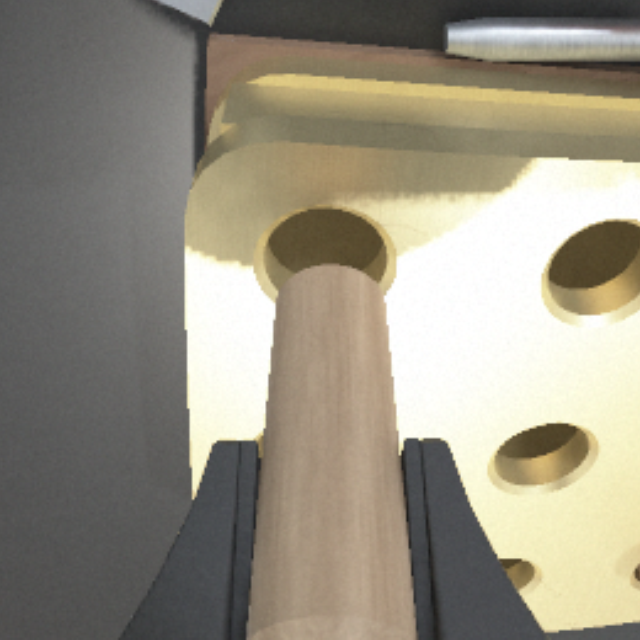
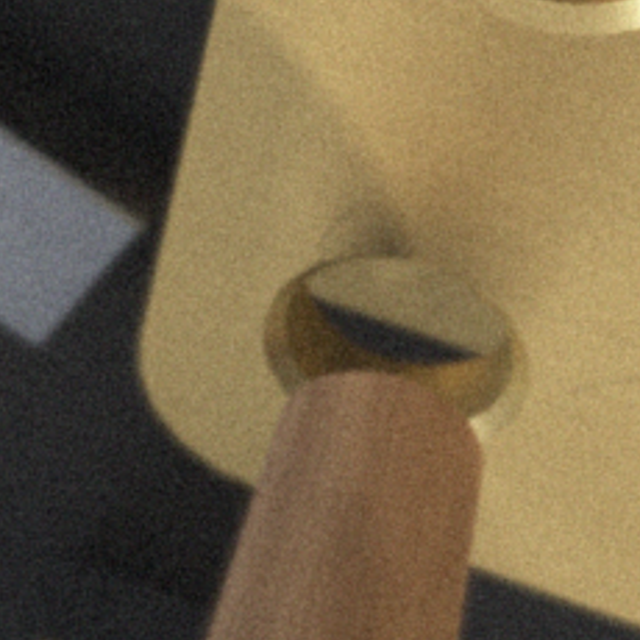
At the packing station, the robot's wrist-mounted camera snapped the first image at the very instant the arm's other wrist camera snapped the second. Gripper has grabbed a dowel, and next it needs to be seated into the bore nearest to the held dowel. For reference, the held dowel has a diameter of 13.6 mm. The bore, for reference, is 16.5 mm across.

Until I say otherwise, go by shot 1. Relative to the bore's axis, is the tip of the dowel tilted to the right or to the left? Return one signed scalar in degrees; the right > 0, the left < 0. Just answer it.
0.3

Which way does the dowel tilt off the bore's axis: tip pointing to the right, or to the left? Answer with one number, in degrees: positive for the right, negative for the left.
0.3

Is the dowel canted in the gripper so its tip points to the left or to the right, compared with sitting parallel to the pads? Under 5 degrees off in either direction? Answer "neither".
neither

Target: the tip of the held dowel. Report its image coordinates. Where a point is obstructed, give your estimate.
(330, 300)

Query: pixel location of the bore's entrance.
(325, 266)

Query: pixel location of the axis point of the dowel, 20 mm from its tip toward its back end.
(330, 415)

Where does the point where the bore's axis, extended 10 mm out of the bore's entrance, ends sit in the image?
(325, 313)

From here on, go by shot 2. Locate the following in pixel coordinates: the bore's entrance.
(393, 359)

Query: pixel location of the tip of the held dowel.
(384, 427)

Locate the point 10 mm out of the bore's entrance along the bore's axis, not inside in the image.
(365, 469)

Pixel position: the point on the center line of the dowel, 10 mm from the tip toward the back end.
(354, 552)

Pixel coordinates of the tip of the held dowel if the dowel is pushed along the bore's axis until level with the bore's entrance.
(402, 355)

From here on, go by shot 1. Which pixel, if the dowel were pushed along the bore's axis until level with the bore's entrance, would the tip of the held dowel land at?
(330, 269)

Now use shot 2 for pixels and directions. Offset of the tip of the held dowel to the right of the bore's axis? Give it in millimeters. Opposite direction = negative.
1

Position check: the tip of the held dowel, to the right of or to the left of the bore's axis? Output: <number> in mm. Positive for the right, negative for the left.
1
